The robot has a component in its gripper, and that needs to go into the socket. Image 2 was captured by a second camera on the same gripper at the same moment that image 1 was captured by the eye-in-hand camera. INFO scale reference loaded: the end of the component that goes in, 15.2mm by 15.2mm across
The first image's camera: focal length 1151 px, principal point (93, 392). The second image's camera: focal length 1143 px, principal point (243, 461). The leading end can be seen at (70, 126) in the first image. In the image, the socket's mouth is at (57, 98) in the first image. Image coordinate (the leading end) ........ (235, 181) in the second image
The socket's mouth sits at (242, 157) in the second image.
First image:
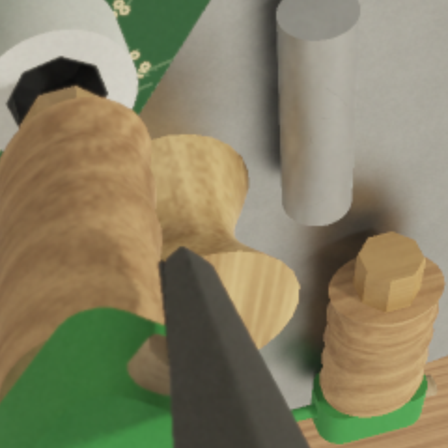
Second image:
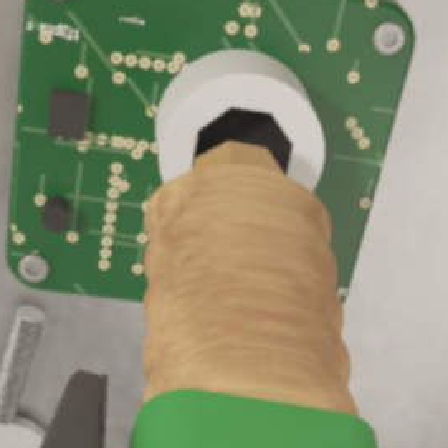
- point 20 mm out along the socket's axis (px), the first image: (85, 182)
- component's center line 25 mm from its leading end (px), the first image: (75, 228)
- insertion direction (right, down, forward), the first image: [-0.24, -0.80, 0.55]
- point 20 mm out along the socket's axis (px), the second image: (255, 206)
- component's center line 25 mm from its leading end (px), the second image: (242, 282)
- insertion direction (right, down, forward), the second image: [-0.10, -0.59, 0.80]
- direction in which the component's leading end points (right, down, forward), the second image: [-0.04, -0.75, 0.65]
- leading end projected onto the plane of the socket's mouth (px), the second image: (230, 160)
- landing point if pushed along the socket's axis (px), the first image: (57, 89)
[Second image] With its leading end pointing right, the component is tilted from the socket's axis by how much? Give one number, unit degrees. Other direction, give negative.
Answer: 6.2
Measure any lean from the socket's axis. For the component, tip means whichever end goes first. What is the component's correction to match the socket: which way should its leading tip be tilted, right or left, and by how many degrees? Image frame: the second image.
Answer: Left, 6.2 degrees
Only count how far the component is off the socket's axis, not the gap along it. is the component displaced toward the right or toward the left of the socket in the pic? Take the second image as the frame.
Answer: toward the left
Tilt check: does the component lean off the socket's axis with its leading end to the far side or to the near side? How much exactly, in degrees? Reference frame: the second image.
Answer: near side, 11.5 degrees
